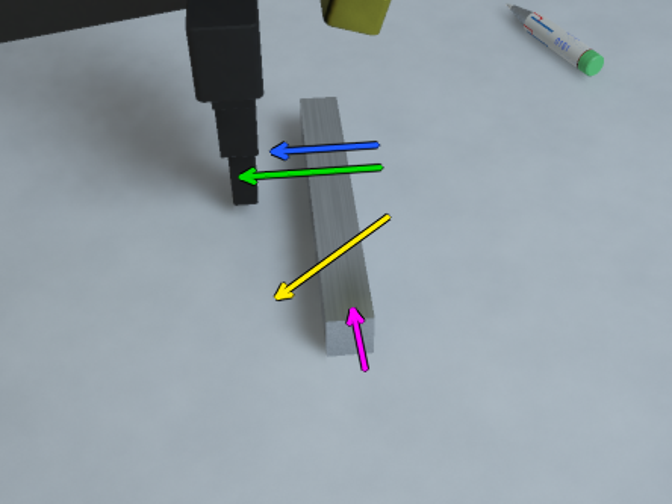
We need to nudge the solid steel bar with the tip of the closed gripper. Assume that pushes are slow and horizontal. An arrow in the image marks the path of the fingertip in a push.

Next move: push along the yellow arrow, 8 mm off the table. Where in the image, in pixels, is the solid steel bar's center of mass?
(332, 210)

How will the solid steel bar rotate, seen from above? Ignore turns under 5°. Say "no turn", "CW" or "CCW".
CW
